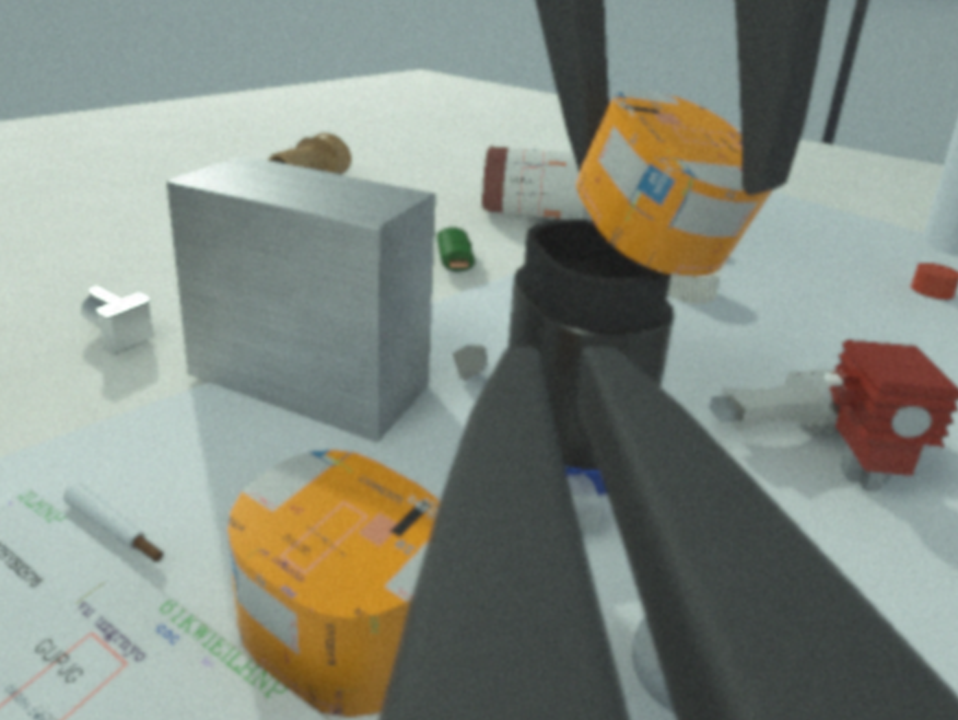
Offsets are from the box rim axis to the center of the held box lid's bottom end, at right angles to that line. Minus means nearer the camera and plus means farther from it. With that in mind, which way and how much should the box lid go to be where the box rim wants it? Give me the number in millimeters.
-9 mm

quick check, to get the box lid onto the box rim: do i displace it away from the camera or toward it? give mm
toward the camera, 9 mm

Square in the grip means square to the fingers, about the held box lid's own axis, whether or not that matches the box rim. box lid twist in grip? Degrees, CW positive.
+11.8°

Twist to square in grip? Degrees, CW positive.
-11.8°

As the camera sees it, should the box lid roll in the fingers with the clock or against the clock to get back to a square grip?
against the clock

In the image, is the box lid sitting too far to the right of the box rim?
Yes

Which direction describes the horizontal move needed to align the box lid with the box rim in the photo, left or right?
Left

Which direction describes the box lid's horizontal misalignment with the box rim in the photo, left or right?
Right

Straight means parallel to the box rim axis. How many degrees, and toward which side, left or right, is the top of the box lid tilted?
16.3 degrees, right

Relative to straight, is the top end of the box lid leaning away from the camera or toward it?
It leans 11.0 degrees toward the camera.

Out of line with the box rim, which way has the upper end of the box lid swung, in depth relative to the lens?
Toward the lens

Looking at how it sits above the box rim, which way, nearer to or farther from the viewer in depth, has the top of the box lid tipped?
Toward the viewer
